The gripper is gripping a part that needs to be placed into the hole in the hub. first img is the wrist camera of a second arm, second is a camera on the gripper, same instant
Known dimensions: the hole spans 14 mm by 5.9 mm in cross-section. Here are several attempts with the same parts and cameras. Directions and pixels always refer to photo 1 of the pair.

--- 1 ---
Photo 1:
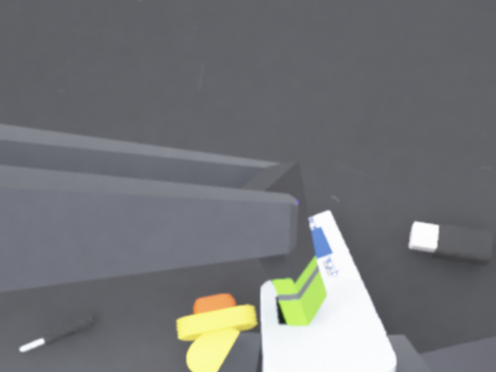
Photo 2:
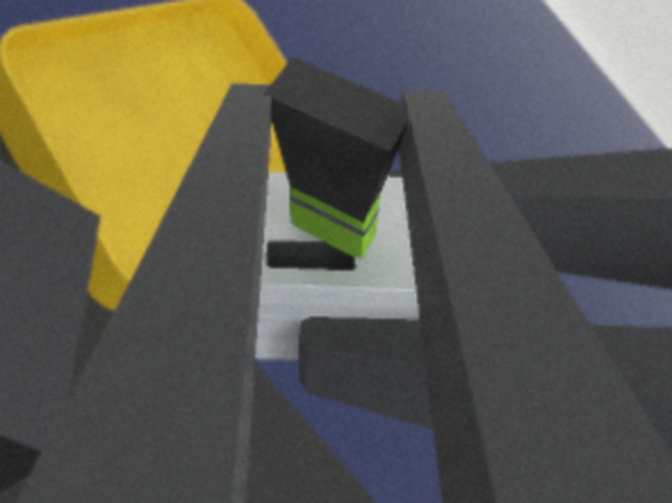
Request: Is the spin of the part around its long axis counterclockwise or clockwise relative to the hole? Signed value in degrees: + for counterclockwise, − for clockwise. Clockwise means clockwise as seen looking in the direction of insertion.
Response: -28
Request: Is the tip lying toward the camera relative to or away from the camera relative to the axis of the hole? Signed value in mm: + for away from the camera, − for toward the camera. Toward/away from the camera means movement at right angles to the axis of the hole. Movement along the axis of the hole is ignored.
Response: -3
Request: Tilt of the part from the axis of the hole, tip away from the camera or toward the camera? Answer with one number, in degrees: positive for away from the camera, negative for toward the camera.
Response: 0

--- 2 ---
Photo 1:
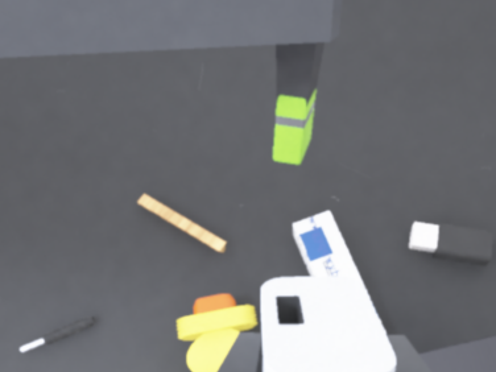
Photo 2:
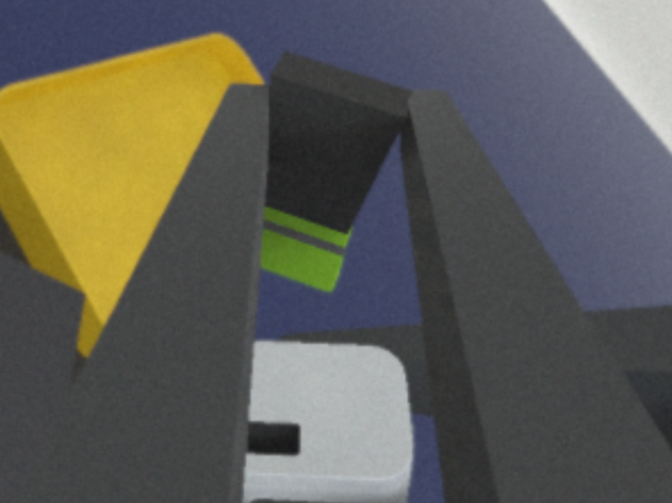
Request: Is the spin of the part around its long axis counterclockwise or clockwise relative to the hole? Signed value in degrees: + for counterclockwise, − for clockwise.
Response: -14
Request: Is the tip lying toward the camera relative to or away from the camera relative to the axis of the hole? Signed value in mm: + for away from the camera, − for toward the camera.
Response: -5
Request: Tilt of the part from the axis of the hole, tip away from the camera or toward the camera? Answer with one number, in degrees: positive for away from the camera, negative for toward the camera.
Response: 10

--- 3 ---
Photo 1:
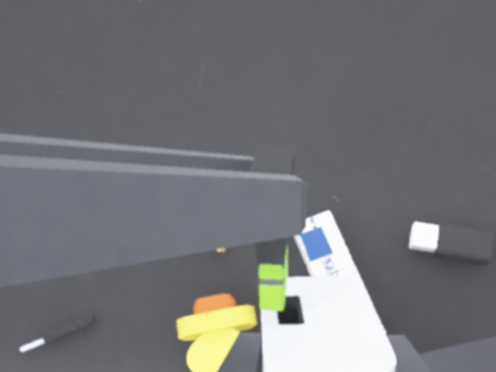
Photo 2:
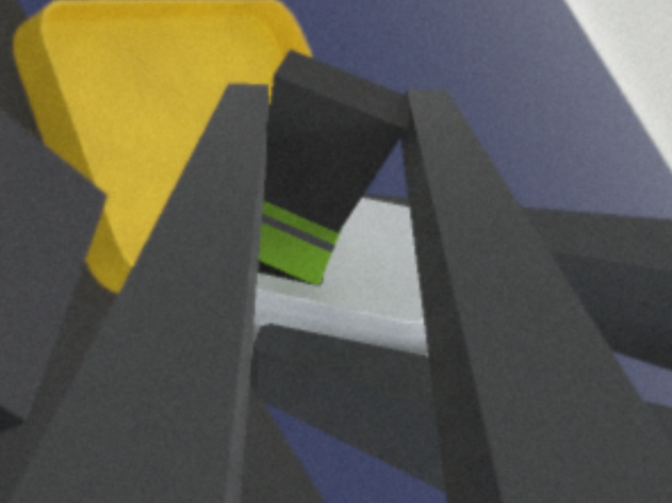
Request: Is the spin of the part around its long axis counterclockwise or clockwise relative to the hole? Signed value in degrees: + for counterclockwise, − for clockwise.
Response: -8
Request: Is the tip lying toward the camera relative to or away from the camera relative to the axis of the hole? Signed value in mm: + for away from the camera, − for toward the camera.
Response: -1
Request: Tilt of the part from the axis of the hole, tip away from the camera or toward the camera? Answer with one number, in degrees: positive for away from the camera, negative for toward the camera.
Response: 8

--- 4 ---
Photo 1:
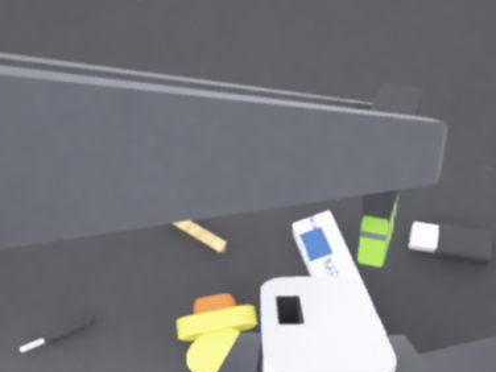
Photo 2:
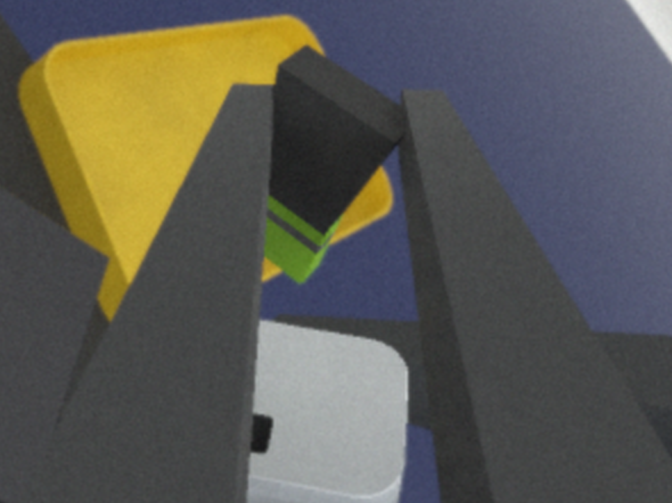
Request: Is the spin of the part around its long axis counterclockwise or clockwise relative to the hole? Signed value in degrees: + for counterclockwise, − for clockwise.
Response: -22
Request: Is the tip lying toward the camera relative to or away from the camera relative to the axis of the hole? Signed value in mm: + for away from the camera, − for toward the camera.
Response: 0
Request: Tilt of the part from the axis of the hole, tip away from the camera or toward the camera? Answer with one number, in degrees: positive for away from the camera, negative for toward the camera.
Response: 16
